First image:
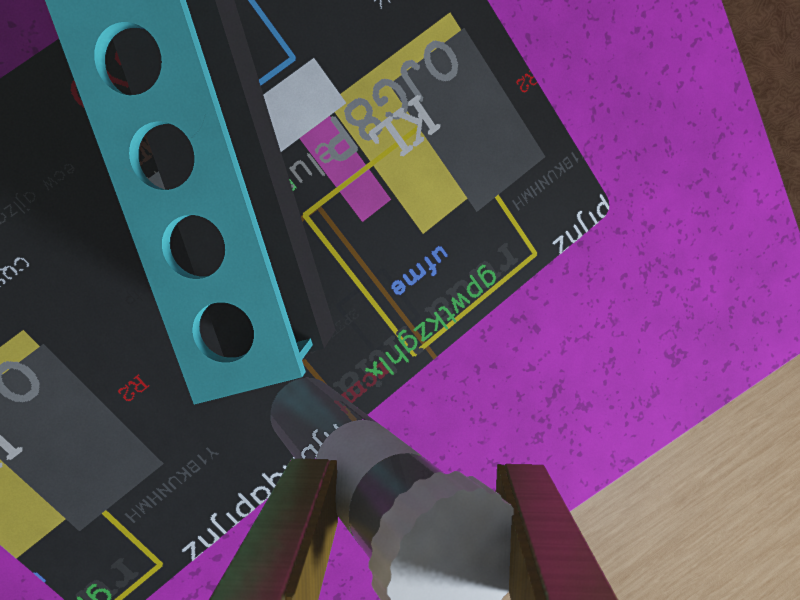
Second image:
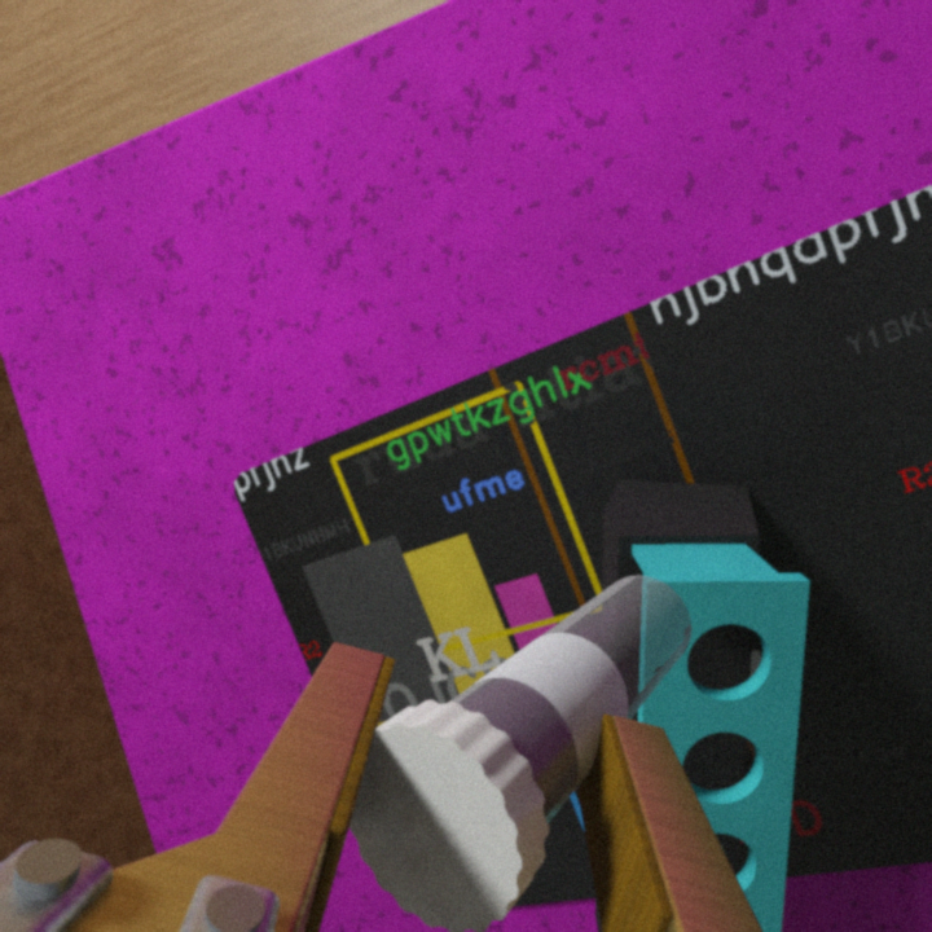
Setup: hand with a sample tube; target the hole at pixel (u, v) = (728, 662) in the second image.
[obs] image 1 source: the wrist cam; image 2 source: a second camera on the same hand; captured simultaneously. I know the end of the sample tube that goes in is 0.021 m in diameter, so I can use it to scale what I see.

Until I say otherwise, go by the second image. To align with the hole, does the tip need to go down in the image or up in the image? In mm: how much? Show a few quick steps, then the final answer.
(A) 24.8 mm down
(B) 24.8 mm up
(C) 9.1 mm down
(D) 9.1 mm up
Tip at [645, 620], hole at [728, 662]
Gap along the axis ≈ 29.5 mm
Pushed straight in, it lands at [622, 574]
Its miss has a component of 86.2 px up in the image
Scale that way ≈ 3.48 px/mm
Offset = 86.2 / 3.48 = 24.8 mm
Final answer: A
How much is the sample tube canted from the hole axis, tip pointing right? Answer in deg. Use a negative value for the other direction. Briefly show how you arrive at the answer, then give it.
Tip at [645, 620]
50 mm back along its center line: [552, 708]
If it were straight, that would be at [712, 750]
The difference has a component of 153.6 px left
At about 6.24 px/mm, that's 153.6 / 6.24 = 24.6 mm
Its tail end leans asin(24.6 / 50) = 29° that way, so its tip points right
Final answer: 29
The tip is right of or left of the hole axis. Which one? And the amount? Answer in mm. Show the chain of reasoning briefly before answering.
Tip at [645, 620], hole at [728, 662]
Gap along the axis ≈ 29.5 mm
Pushed straight in, it lands at [622, 574]
Its miss has a component of 112.1 px left
Scale that way ≈ 3.75 px/mm
Offset = 112.1 / 3.75 = 29.9 mm
Final answer: left, 29.9 mm
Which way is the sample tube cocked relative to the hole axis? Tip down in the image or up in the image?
down
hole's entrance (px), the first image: [223, 332]
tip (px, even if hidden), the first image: [303, 410]
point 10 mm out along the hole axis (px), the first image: [212, 340]
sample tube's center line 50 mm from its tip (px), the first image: [368, 475]
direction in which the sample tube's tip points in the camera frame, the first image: [-0.46, -0.11, 0.88]
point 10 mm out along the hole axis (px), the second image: [741, 680]
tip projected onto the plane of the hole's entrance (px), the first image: [321, 377]
